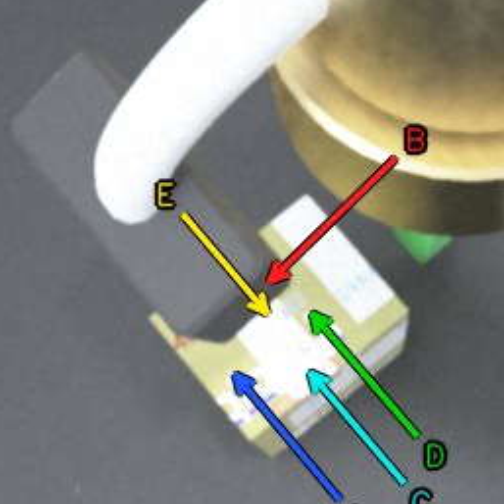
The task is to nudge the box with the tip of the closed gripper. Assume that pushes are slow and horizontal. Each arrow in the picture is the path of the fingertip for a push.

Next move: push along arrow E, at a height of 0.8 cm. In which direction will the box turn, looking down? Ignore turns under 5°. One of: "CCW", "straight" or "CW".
straight
